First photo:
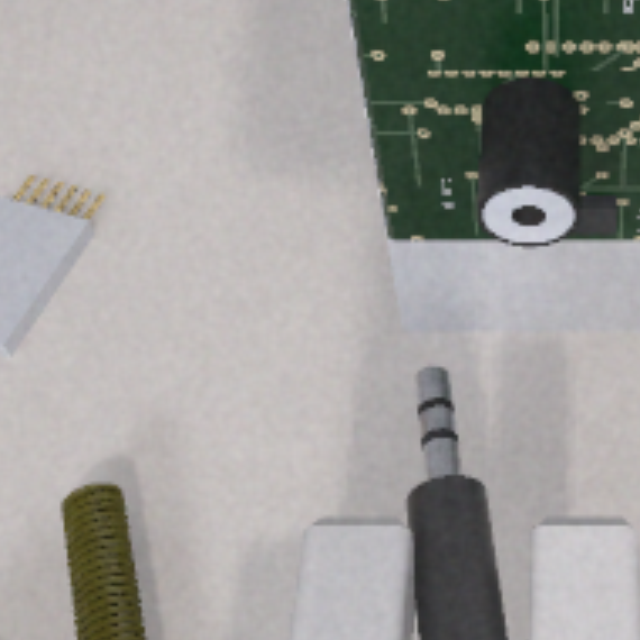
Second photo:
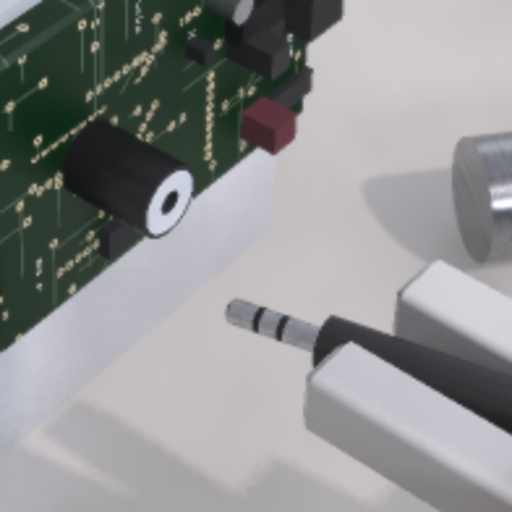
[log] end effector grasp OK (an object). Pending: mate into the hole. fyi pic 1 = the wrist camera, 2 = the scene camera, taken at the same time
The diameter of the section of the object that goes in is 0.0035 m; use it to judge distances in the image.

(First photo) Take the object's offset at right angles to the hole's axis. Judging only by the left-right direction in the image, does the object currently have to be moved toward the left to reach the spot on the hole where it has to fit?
No

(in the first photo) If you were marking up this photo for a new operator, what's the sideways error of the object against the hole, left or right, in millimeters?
Left, 9.1 mm

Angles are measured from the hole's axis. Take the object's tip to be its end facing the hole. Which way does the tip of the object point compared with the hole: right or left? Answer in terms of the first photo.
Left

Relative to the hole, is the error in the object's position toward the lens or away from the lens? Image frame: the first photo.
Away from the lens

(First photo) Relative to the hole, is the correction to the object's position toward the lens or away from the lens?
Toward the lens

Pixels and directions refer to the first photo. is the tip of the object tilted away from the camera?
yes
